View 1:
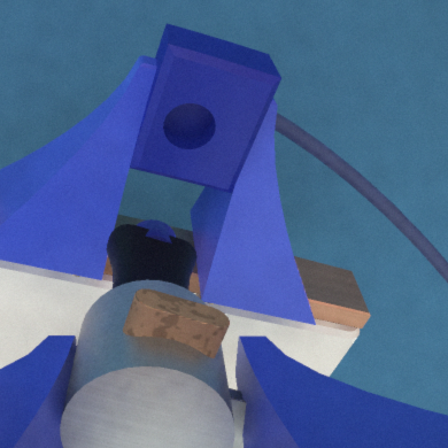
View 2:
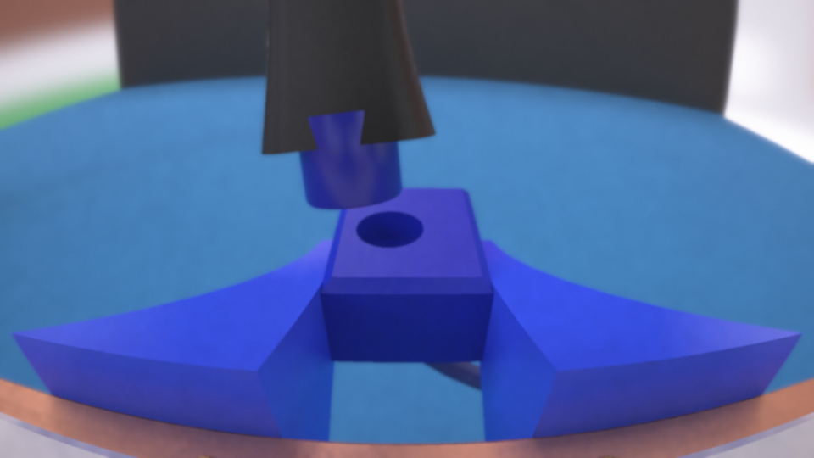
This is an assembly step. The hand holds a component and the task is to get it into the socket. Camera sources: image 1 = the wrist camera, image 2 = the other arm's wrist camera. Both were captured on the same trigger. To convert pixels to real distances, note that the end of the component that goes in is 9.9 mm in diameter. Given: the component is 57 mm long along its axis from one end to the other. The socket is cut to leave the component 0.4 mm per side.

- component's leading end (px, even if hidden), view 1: [152, 241]
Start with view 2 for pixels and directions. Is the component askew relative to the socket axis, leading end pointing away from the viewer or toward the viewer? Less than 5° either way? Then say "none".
toward
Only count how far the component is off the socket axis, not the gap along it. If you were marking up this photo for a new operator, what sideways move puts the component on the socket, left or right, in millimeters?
Right, 4 mm
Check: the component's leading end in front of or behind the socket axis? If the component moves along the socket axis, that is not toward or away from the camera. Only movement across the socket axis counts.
in front
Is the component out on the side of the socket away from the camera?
No
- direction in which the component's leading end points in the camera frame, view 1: [0.01, -0.49, 0.87]
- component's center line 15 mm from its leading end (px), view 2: [337, 47]
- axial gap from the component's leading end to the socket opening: 16 mm
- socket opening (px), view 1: [189, 126]
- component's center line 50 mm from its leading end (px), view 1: [148, 398]
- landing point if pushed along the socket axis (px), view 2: [363, 312]
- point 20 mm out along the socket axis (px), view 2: [387, 104]
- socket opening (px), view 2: [389, 228]
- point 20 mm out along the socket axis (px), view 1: [196, 177]
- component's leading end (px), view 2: [354, 196]
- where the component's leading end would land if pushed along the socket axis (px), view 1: [151, 197]
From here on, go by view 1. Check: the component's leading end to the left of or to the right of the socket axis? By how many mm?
left, 9 mm
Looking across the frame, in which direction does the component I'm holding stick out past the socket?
To the left.
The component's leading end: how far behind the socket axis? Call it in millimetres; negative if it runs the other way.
+17
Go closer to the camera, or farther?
Closer.
